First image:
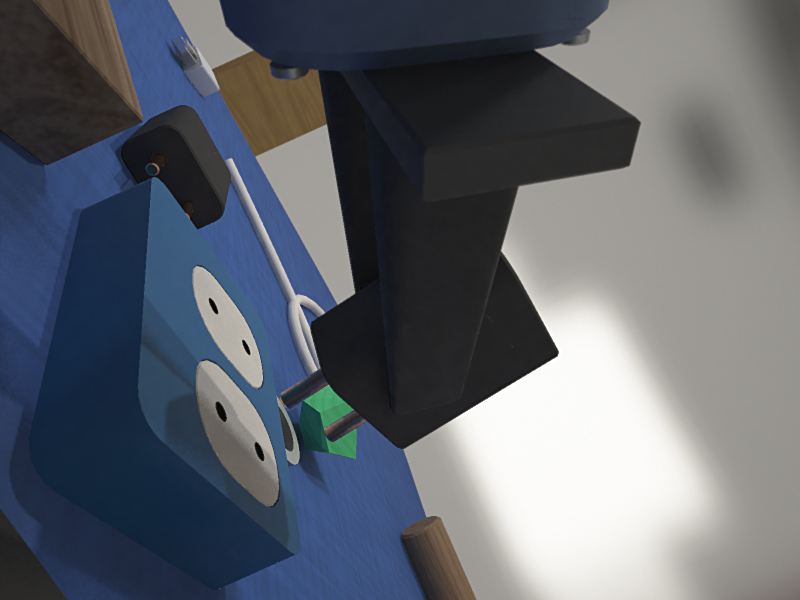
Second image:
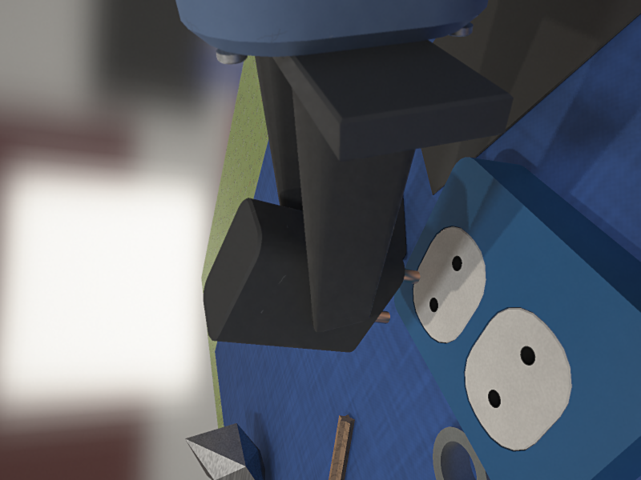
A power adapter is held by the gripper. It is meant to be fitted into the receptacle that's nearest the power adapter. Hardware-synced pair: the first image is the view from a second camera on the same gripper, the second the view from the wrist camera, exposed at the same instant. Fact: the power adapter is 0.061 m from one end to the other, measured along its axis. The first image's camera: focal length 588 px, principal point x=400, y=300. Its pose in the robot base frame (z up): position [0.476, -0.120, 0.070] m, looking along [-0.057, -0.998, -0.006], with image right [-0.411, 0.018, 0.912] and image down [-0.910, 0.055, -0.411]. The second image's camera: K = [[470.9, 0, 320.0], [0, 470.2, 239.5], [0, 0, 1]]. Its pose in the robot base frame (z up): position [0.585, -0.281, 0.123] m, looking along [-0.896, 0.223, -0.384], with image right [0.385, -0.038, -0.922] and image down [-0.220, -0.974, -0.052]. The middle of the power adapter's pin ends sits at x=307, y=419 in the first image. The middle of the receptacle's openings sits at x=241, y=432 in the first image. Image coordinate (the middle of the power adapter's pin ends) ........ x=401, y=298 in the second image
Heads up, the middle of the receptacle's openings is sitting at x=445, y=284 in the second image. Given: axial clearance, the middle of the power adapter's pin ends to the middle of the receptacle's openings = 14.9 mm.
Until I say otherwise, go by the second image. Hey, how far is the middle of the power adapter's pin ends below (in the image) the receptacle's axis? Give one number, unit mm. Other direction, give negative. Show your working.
Leading end at x=401, y=298, receptacle at x=445, y=284
Gap along the axis ≈ 14.9 mm
Pushed straight in, it lands at x=438, y=298
Its miss has a component of 13.6 px down in the image
Scale that way ≈ 2.92 px/mm
Offset = 13.6 / 2.92 = 4.7 mm
Final answer: +4.7

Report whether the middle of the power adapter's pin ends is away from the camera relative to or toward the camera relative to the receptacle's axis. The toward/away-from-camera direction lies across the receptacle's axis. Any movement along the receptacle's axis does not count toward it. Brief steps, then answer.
The second image: leading end at x=401, y=298, receptacle at x=445, y=284
The first image: leading end at x=307, y=419, receptacle at x=241, y=432
Let g be the gap along the axis, d the offset away from the second image's camera, and s the offset downward in the second image
s ≈ 4.7 mm
In the second image it looks 14.1 mm out along the axis: 0.79 g + 0.61 d - 0.01 s = 14.1
In the first image it looks 3.8 mm across the axis (down is positive): 1.0 d - 0.02 s = 3.8
Solving: g = 14.9 mm, d = 3.9 mm
Final answer: Away

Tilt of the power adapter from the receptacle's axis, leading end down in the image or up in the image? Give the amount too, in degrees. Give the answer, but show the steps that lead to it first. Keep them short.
Leading end at x=401, y=298
50 mm back along its center line: x=265, y=275
If it were straight, that would be at x=256, y=297
The difference has a component of 21.5 px up in the image
At about 3.48 px/mm, that's 21.5 / 3.48 = 6.2 mm
Its back end leans asin(6.2 / 50) = 7° that way, so its leading end points down in the image
Final answer: Down, 7°

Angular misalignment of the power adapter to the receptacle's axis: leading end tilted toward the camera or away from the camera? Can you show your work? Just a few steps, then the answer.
If it were straight, the power adapter would be seen about 58° from end-on
It's seen about 50° from end-on
Its back end leans 58 - 50 = 8° toward the camera, so its leading end points away from the camera
Final answer: Away
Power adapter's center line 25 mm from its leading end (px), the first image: x=390, y=367
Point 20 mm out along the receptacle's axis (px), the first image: x=316, y=398
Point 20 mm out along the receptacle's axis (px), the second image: x=394, y=283
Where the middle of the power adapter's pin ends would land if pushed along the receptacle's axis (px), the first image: x=252, y=443

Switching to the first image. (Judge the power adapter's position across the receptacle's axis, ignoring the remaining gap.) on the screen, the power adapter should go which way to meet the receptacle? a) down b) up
b

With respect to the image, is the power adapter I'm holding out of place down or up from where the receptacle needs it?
down
